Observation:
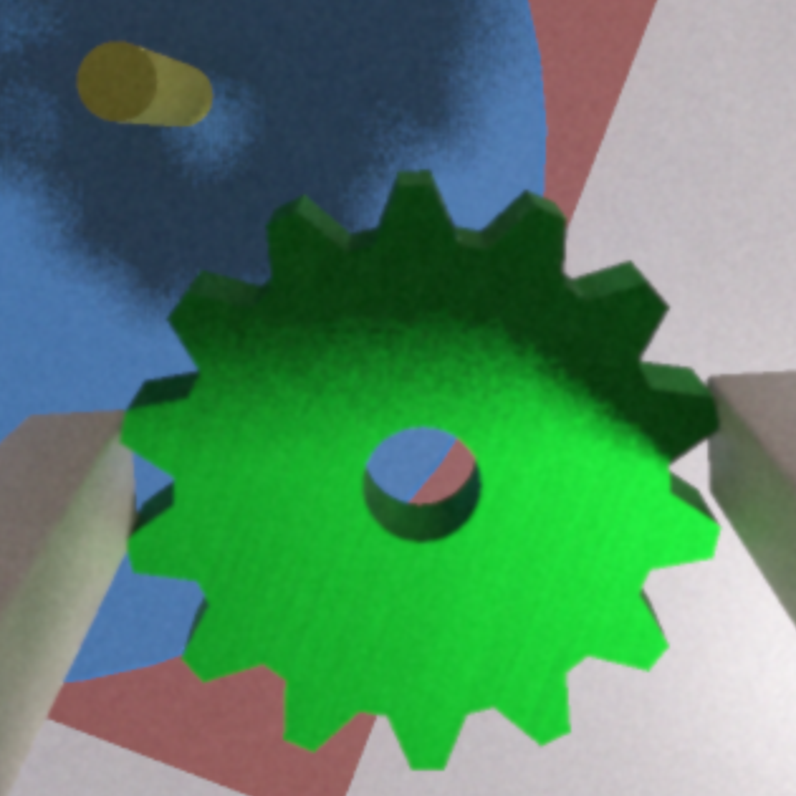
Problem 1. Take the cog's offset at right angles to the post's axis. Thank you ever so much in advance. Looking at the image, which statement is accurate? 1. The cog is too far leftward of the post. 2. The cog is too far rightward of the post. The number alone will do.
2
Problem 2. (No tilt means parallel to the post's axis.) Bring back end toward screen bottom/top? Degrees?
Toward screen top, 6°
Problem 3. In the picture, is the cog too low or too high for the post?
It's too low in the picture.
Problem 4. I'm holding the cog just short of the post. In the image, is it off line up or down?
down
